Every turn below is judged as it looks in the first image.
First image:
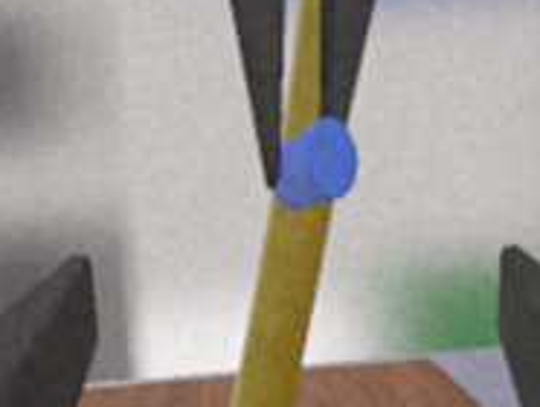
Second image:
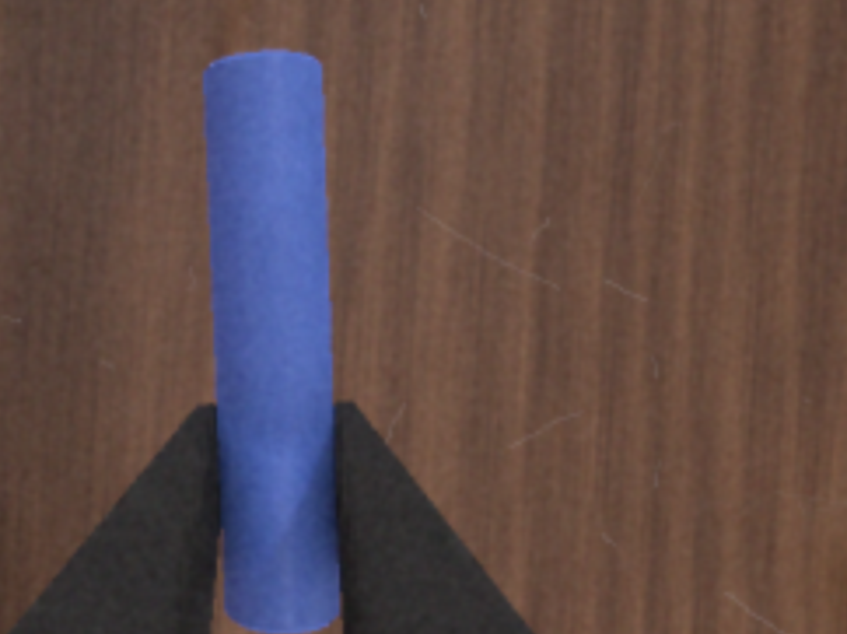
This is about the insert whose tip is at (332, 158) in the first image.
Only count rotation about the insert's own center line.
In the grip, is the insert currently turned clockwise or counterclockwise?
counterclockwise
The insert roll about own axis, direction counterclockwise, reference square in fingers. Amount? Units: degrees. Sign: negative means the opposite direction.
9
